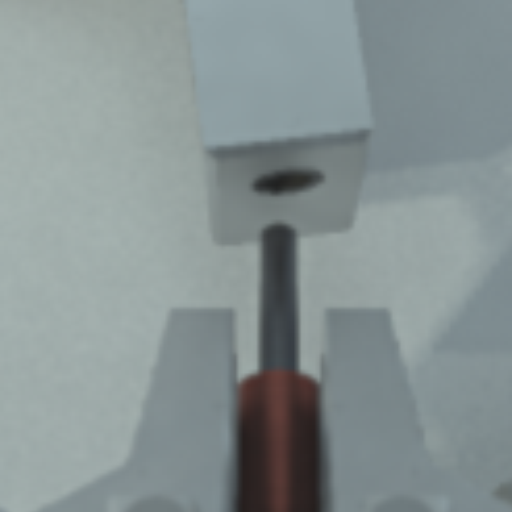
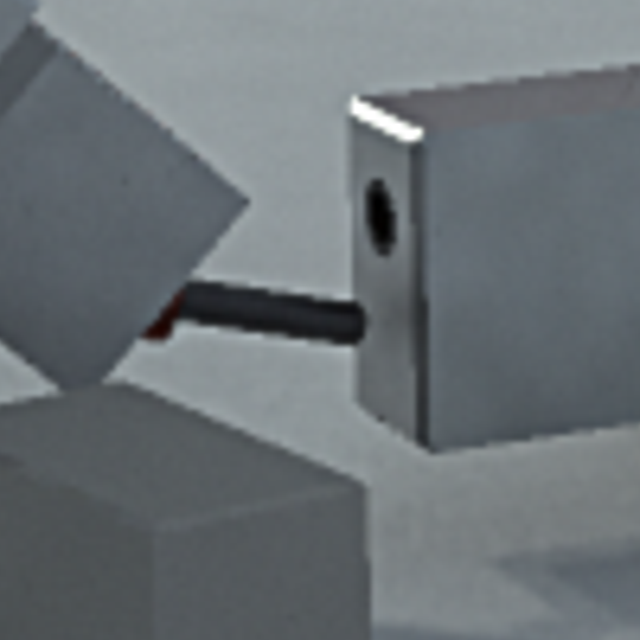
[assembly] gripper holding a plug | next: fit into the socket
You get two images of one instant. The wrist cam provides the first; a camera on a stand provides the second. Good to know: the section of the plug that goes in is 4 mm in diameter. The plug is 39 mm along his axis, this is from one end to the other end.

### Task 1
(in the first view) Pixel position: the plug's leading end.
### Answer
[278, 229]

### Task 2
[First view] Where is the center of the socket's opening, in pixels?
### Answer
[288, 181]

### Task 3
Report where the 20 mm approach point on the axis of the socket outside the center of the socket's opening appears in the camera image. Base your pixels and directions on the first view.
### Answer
[316, 381]

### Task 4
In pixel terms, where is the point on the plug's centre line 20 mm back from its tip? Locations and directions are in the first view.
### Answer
[278, 406]

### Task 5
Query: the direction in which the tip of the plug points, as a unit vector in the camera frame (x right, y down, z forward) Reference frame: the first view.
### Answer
[0.00, -0.87, 0.49]

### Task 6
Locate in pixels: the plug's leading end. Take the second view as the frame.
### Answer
[361, 325]

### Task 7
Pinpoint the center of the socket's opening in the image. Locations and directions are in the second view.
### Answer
[380, 217]

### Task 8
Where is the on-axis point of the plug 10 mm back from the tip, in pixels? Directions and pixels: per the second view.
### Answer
[255, 310]

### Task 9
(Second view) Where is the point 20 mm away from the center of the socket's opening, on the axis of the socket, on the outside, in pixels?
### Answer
[170, 244]

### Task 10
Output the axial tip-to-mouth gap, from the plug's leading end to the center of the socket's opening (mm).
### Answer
2

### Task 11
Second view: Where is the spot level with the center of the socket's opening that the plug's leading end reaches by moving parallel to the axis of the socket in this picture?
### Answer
[378, 323]

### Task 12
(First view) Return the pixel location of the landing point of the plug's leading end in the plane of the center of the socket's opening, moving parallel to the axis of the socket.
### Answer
[276, 214]

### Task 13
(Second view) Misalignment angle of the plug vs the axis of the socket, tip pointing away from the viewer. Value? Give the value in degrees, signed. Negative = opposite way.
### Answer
-4

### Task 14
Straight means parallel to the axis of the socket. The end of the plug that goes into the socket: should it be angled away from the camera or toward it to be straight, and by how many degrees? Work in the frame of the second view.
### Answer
Away from the camera, 4°

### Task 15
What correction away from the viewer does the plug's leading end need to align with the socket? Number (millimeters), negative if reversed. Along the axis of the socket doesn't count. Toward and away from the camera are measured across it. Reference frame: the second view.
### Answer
-4

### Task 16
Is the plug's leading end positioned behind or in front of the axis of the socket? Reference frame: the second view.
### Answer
Behind

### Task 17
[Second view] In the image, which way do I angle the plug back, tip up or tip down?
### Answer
Tip up

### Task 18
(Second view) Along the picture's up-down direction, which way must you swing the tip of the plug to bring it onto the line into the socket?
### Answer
Upward

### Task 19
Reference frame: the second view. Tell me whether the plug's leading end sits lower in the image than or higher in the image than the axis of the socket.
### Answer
Lower
